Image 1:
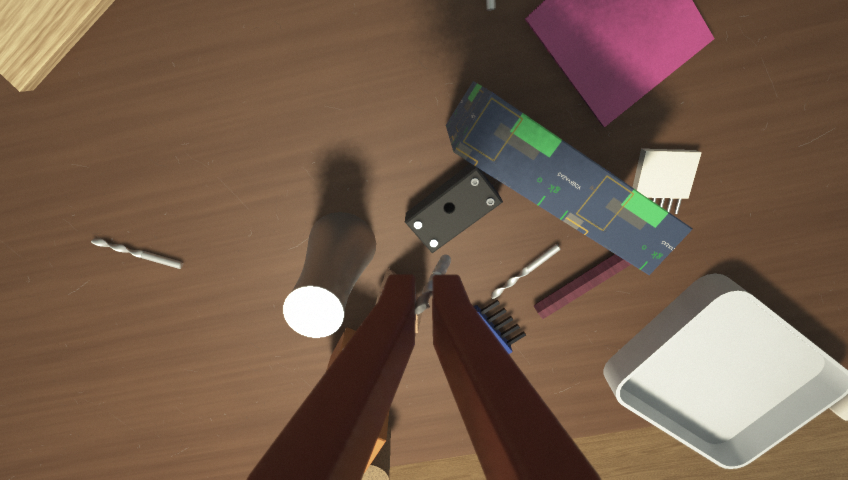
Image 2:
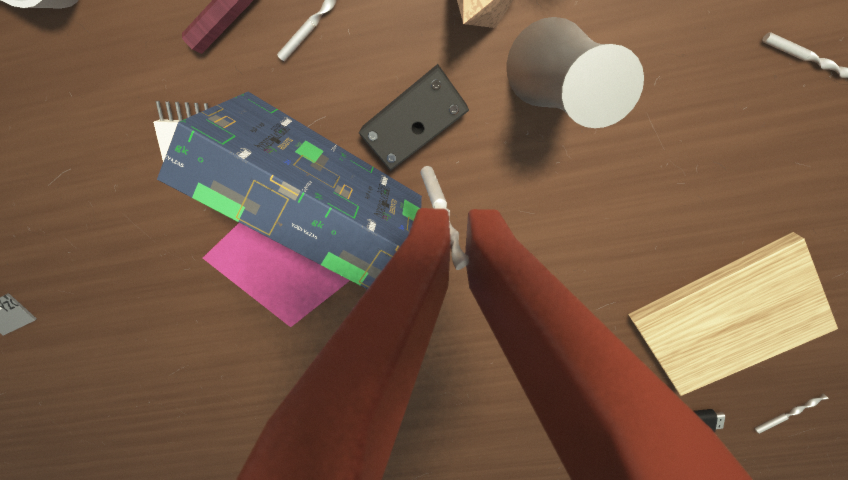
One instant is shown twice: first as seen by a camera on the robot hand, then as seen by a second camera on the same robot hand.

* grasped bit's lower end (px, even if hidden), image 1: (445, 259)
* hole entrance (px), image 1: (449, 207)
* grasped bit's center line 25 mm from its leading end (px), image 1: (436, 278)
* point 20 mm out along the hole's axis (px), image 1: (451, 220)
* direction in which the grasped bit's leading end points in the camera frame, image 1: [0.19, -0.24, 0.95]
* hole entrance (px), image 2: (417, 128)
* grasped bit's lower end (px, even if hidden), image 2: (426, 171)
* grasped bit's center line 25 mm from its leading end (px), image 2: (440, 207)
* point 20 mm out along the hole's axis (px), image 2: (416, 138)
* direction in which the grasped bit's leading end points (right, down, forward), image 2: [-0.18, -0.60, 0.78]
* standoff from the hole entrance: 66.6 mm
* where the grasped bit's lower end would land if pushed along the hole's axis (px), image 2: (427, 128)
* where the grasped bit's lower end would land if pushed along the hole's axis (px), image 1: (440, 208)

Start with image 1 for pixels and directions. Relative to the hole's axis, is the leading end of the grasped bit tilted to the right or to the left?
right

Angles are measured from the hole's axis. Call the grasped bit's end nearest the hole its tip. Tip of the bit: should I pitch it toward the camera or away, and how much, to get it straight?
Toward, 11°

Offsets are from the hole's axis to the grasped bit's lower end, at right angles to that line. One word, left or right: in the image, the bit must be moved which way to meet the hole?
right

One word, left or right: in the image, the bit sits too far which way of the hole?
left
